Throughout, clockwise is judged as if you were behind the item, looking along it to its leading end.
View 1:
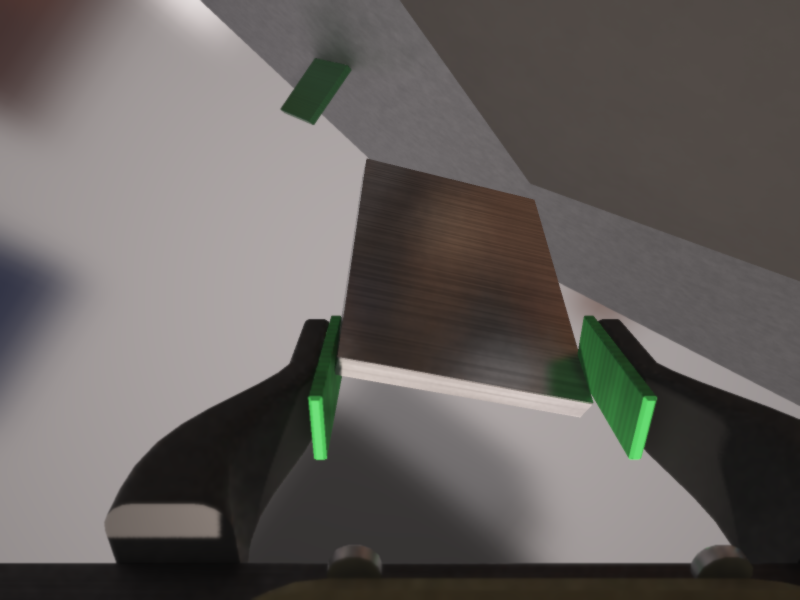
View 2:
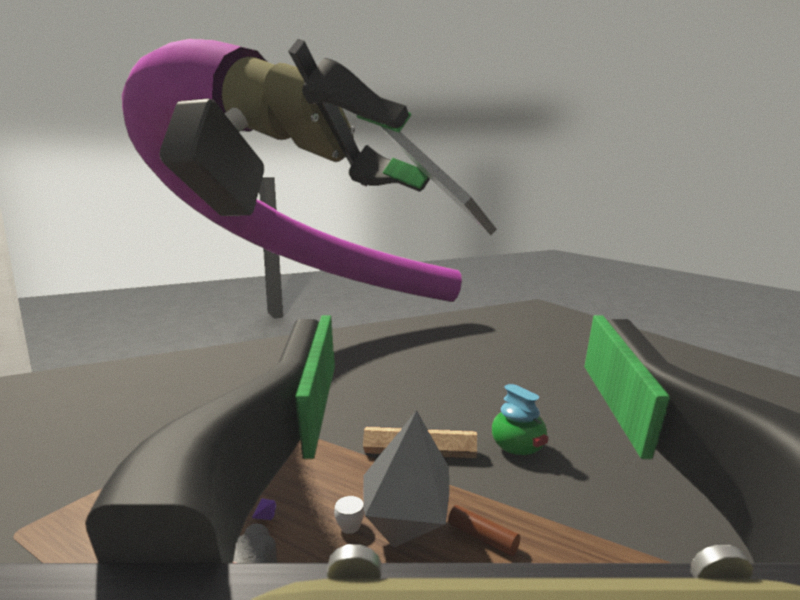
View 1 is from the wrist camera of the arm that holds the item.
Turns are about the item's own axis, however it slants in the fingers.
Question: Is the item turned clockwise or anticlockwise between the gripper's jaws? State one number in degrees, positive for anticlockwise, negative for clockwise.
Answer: -15
